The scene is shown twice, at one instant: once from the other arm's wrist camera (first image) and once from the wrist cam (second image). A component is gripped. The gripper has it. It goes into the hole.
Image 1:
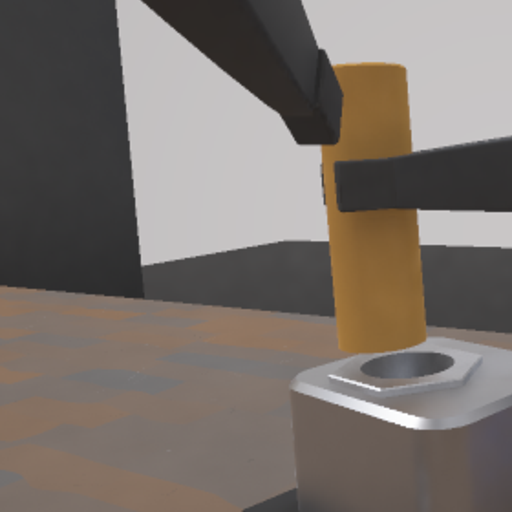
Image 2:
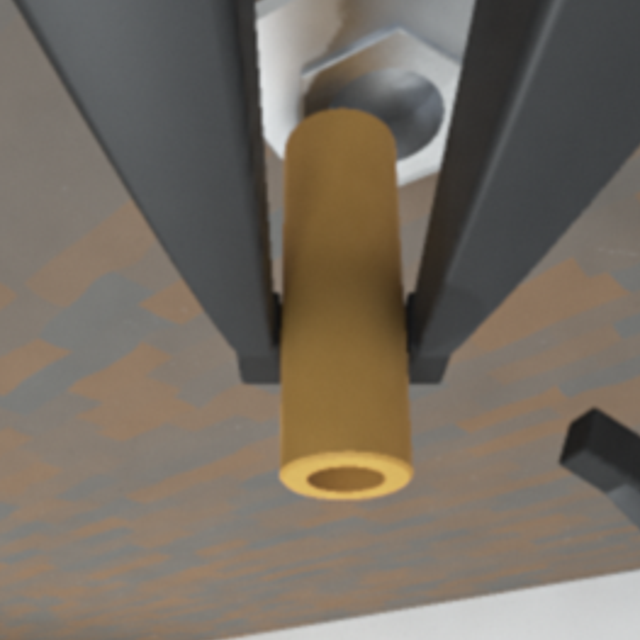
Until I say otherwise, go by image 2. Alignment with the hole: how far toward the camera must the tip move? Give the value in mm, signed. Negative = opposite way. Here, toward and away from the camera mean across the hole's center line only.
3
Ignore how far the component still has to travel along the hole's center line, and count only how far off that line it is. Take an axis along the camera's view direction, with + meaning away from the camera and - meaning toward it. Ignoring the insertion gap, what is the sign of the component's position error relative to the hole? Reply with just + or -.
+
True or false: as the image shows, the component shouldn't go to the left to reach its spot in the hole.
True
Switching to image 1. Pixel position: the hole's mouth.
x=408, y=364
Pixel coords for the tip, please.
x=383, y=342
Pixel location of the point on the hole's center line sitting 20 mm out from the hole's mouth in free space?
x=403, y=288
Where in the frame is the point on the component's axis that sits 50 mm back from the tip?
x=367, y=155
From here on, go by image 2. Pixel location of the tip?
x=339, y=153
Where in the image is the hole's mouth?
x=385, y=119
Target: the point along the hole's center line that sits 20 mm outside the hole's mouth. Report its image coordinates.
x=391, y=197
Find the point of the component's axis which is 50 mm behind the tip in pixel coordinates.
x=343, y=366
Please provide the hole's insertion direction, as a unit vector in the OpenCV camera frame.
[-0.02, -0.93, 0.36]
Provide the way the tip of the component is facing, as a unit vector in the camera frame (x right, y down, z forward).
[0.00, -0.94, 0.34]
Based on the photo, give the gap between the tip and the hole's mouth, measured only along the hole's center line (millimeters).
4 mm
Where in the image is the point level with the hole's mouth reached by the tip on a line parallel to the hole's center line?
x=338, y=137
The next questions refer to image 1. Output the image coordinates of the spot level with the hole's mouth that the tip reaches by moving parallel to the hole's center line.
x=384, y=357
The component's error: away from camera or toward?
Away from the camera.
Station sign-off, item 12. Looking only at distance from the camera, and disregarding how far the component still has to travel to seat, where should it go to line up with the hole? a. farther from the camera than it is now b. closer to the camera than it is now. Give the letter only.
b
